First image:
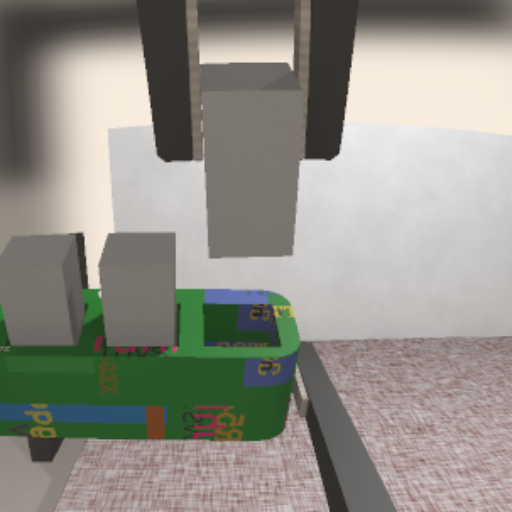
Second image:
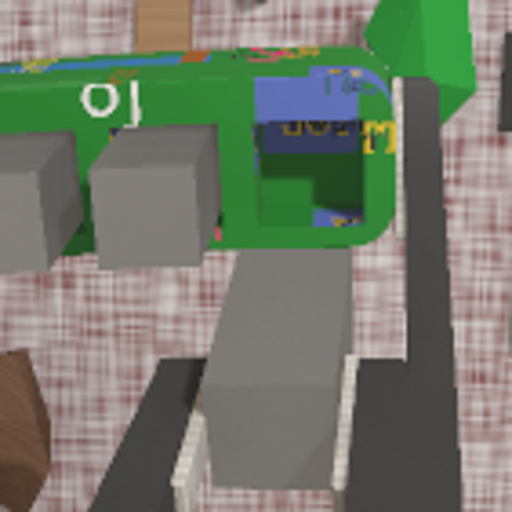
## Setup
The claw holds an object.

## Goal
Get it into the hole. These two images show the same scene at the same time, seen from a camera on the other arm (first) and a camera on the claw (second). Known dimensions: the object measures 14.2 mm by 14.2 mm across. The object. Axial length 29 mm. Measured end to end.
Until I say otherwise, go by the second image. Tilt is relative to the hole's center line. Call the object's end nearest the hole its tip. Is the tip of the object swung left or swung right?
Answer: It's swung right.
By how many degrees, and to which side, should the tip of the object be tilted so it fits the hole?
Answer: 2° to the left
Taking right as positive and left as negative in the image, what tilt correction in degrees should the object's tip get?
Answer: -2°
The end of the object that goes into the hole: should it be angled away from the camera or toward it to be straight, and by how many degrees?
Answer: Away from the camera, 9°
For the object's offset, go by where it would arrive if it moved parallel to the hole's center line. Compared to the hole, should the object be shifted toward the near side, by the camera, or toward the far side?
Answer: Toward the near side, 9 mm.
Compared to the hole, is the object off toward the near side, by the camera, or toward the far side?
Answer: Toward the far side, 9 mm.
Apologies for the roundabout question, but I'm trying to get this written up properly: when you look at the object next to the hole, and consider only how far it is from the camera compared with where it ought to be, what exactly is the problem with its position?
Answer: It's too far from the camera
